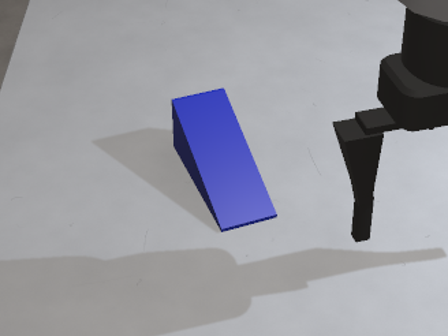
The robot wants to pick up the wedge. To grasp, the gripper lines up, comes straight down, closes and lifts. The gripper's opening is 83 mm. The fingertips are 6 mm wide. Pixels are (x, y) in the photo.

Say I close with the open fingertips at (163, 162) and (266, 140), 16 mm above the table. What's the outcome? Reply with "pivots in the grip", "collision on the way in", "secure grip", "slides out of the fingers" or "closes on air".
secure grip
